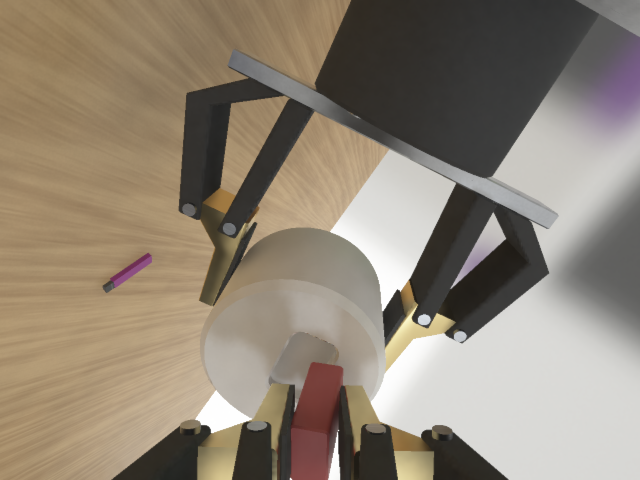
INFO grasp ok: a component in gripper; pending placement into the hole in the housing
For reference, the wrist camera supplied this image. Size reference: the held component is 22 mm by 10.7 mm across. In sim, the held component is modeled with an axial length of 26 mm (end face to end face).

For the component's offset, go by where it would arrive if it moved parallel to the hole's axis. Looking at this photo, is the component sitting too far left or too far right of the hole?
It's sitting too far right.
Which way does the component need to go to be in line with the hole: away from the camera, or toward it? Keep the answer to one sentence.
It needs to go toward the camera.
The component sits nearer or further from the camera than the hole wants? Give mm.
Further, 3 mm.
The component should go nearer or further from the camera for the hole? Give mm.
Nearer, 3 mm.
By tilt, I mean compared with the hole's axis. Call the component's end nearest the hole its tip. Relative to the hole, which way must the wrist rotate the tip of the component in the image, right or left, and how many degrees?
Left, 6 degrees
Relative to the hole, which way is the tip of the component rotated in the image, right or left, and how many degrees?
Right, 6 degrees
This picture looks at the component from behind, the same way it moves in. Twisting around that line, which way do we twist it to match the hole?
Clockwise.
